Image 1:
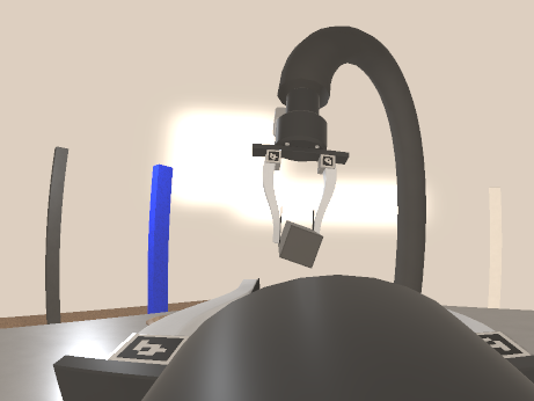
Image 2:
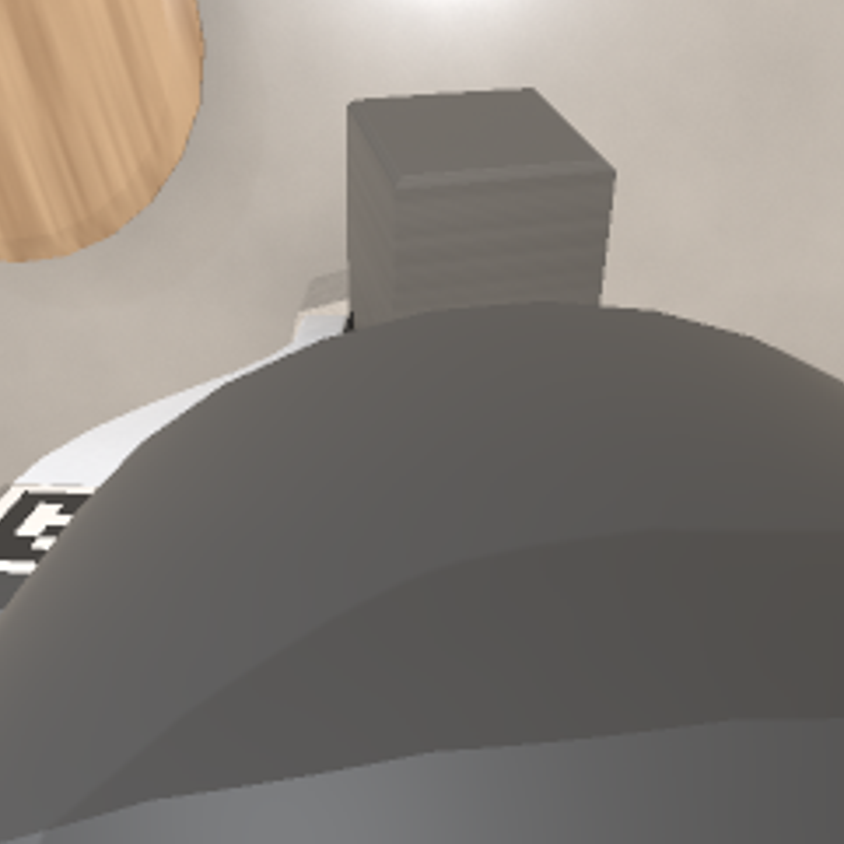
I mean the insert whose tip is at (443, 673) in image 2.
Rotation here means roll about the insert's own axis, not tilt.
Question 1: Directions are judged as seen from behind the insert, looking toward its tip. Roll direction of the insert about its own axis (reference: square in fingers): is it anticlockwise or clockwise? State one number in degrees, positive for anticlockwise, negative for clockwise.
15

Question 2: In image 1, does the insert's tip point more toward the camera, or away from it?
Toward

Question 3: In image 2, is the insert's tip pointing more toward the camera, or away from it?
Away
